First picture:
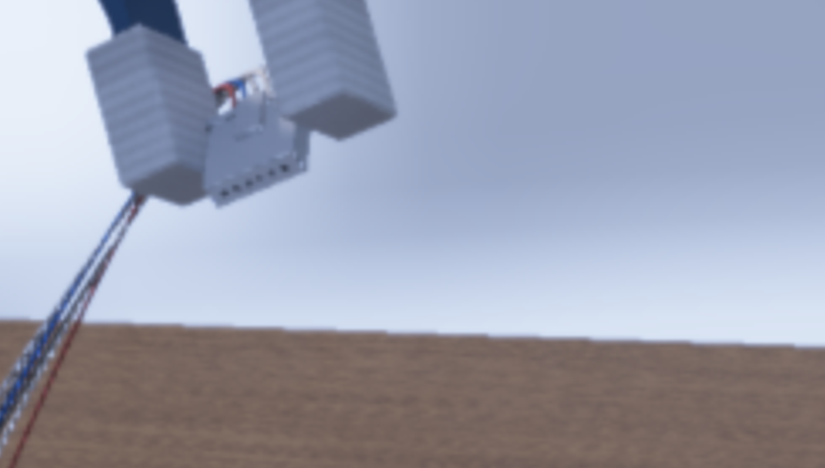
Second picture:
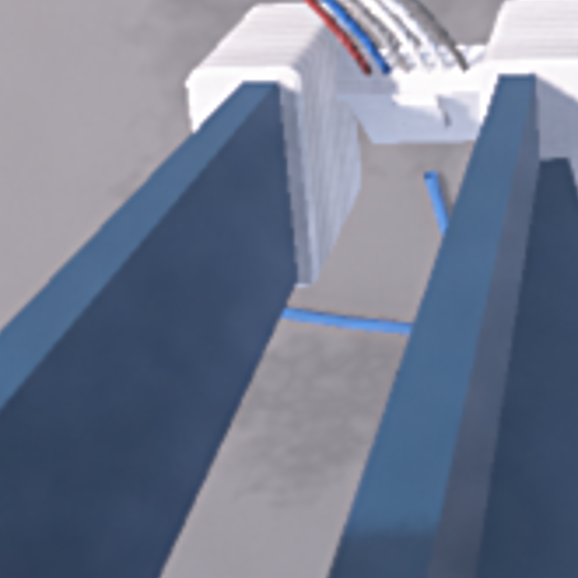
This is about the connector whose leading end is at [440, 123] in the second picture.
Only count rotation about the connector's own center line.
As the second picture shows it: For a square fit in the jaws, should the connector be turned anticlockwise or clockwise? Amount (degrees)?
0°

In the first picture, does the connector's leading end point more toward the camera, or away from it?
Toward
